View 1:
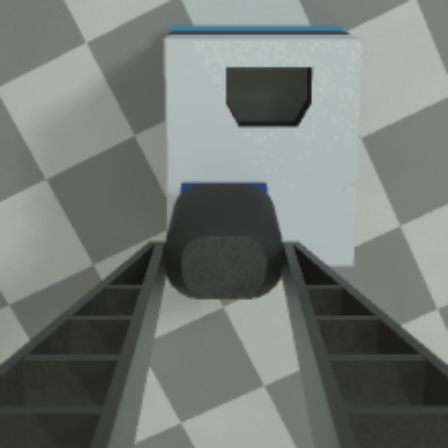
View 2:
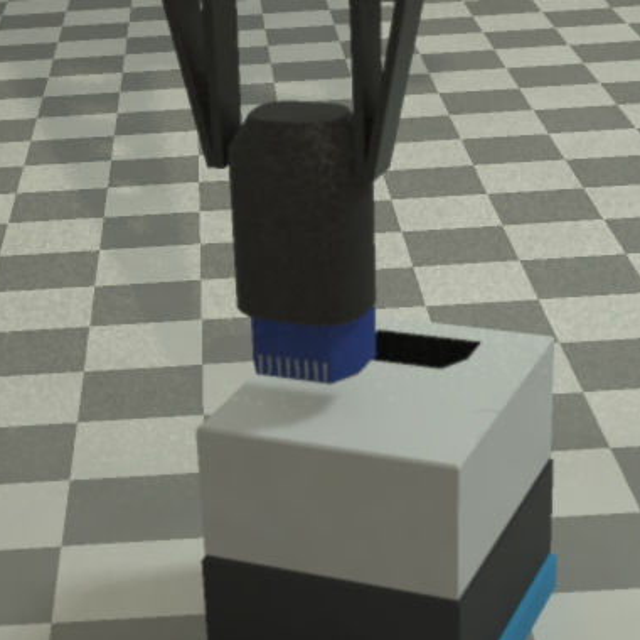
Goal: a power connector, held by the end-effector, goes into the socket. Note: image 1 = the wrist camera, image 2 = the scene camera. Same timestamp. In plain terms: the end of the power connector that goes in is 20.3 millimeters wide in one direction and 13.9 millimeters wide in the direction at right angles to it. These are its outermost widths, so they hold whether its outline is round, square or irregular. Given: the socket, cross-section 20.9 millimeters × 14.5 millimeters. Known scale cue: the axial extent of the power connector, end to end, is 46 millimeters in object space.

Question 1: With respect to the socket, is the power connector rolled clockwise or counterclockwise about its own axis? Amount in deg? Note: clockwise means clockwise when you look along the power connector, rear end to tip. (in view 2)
0°
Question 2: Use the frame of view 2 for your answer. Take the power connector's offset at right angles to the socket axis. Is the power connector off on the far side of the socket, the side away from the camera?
No
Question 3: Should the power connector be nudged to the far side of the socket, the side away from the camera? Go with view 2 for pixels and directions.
Yes
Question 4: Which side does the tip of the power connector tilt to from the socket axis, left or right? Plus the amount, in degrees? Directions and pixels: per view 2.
0°
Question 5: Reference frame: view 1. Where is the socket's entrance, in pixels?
(268, 97)
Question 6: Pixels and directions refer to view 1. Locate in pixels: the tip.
(224, 209)
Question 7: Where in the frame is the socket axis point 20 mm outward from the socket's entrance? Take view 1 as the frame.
(273, 107)
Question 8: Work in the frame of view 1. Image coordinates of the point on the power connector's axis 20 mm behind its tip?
(224, 231)
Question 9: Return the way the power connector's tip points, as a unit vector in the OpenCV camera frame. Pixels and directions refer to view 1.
[0.00, -0.26, 0.97]
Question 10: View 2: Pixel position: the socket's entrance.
(417, 349)
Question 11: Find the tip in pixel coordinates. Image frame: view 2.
(308, 364)
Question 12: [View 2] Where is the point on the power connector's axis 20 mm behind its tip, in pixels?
(304, 257)
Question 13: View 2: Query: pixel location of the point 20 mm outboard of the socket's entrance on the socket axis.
(416, 249)
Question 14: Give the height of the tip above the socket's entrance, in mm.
6.6 mm
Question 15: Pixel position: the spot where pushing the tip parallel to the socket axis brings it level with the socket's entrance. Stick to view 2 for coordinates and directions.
(309, 398)
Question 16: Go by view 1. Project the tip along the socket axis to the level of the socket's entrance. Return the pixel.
(224, 203)
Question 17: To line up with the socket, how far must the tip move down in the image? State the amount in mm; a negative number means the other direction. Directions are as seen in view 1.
-26.5
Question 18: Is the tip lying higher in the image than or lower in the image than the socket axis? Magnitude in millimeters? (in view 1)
lower, 26.5 mm
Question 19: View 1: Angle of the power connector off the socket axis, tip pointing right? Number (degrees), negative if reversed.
0
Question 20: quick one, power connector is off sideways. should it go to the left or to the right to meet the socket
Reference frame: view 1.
to the right
